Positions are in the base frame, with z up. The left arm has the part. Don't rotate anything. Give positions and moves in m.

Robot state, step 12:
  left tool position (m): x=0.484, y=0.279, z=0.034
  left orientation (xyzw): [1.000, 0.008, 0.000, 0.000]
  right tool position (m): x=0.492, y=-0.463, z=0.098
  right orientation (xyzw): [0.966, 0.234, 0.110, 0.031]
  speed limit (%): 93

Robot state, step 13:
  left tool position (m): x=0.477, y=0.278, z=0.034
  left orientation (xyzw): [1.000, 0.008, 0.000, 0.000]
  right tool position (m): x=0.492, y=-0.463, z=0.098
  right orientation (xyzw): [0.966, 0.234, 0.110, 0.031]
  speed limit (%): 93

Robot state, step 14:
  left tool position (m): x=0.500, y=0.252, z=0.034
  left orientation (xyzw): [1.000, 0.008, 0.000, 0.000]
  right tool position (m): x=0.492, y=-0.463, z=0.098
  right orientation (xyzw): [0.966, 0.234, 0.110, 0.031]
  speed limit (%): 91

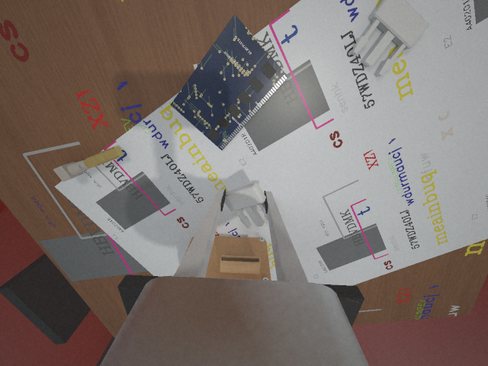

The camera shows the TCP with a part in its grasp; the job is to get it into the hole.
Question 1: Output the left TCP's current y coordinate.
0.252 m

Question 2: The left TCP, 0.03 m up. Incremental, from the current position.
x=0.000, y=0.000, z=0.030
